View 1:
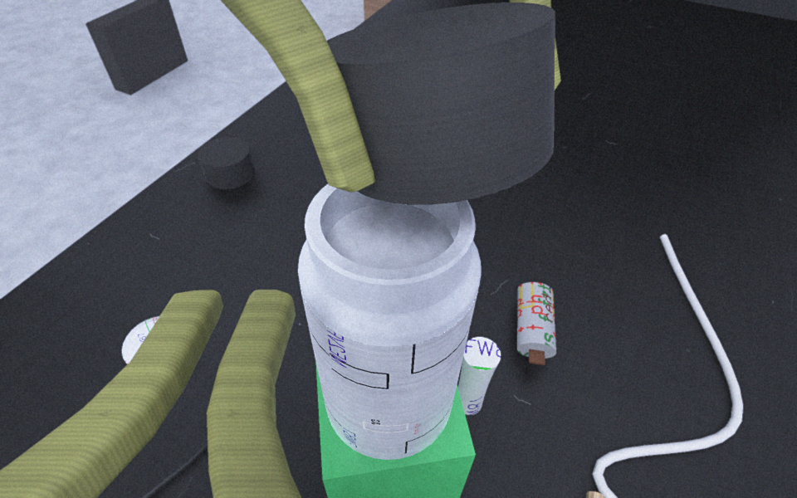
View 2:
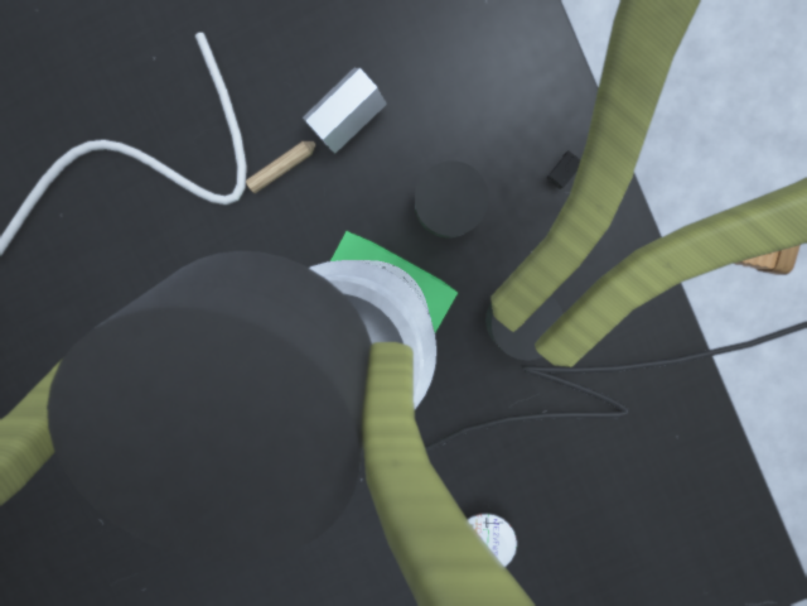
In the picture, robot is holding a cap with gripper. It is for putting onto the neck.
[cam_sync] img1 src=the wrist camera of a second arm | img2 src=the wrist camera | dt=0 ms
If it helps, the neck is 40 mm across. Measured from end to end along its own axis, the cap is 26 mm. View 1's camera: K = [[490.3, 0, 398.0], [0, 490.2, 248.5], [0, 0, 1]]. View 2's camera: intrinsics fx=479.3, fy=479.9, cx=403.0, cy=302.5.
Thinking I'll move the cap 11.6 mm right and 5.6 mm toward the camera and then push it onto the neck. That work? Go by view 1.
Not yet. That move goes the wrong way. Tilt the cap's rear end 11 deg right and 14 deg toward the camera, pivoting on its leading end. Shift the cap 11.6 mm left and 5.6 mm toward the camera. Then slide it straight on.
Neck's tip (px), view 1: (390, 215)
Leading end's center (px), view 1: (445, 153)
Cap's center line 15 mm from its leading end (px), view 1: (437, 85)
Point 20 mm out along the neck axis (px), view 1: (390, 145)
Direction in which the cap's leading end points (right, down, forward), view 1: [0.16, 0.82, 0.55]
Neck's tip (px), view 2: (334, 365)
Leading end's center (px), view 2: (259, 362)
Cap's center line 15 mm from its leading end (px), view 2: (231, 407)
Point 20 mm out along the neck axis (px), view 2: (316, 388)
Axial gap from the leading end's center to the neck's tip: 14.4 mm
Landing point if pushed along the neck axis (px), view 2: (280, 349)
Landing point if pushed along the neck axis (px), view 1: (440, 202)
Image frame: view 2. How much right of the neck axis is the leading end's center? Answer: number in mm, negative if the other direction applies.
-12.4
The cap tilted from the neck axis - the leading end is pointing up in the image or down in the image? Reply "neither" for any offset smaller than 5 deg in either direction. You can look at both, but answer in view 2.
Up
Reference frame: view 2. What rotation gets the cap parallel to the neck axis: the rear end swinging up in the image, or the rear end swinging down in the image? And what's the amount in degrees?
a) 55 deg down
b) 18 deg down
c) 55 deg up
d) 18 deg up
d
